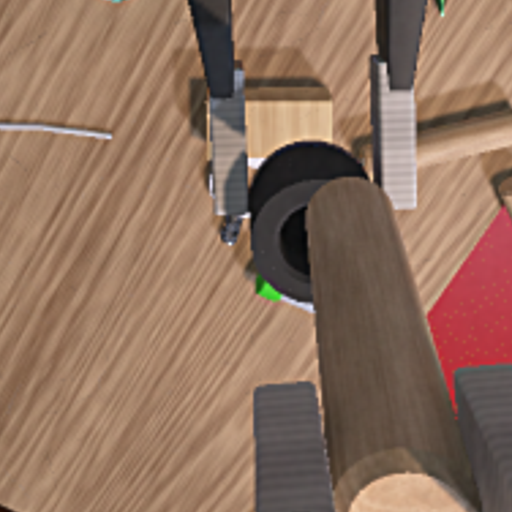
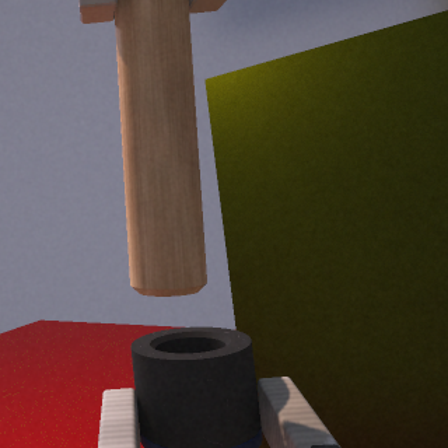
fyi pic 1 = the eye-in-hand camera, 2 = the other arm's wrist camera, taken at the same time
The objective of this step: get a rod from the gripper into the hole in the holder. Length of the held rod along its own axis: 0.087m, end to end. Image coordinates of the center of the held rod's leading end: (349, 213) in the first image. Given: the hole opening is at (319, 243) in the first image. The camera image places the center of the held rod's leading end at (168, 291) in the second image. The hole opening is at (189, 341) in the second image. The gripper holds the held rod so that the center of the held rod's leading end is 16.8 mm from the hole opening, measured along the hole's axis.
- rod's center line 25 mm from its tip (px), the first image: (360, 272)
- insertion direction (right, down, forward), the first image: [0.04, -0.26, 0.97]
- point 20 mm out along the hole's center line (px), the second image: (181, 269)
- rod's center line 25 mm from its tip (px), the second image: (162, 190)
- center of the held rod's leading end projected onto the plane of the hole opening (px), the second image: (176, 360)
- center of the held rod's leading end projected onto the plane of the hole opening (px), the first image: (340, 181)
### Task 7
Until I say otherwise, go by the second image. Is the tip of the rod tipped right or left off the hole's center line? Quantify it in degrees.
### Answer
2.5° left
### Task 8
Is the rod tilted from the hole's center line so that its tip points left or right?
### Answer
left
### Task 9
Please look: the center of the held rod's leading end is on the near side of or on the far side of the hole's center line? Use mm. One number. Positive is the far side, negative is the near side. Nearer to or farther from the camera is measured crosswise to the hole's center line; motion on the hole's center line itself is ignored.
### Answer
-16.0
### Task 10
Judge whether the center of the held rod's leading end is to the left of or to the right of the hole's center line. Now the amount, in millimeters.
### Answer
4.0 mm left
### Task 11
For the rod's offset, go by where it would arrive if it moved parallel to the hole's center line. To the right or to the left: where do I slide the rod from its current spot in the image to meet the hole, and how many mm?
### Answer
To the right, 4.0 mm
